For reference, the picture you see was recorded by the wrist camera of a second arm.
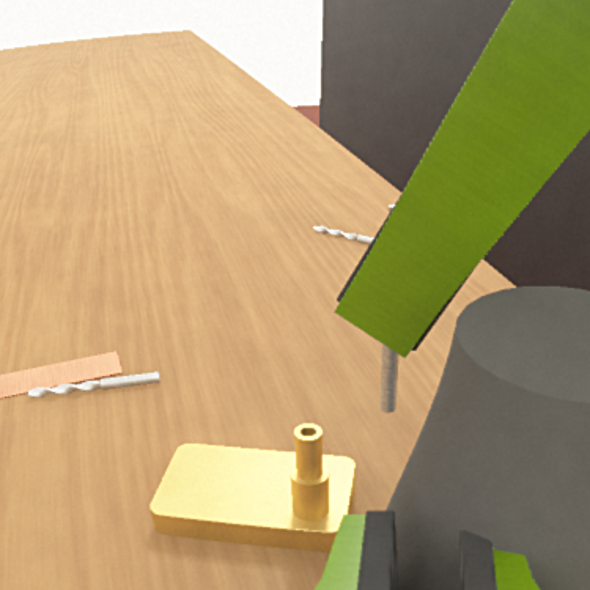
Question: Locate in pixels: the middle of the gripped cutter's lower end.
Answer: [387, 409]
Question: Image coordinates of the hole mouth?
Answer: [308, 431]
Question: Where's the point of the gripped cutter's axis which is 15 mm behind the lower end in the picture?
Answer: [389, 364]
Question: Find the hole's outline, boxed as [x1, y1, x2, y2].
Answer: [299, 426, 316, 436]
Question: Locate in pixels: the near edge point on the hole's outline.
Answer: [307, 436]
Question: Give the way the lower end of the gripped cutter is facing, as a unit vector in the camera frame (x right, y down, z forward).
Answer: [-0.07, 0.86, 0.50]
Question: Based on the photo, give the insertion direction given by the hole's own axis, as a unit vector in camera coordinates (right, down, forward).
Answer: [-0.07, 0.86, 0.51]
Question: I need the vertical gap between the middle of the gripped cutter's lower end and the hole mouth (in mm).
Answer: 15.3 mm
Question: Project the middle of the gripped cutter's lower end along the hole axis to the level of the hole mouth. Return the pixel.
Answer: [386, 451]
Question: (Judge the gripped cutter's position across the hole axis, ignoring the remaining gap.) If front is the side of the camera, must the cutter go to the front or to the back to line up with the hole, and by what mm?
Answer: To the back, 9.7 mm.
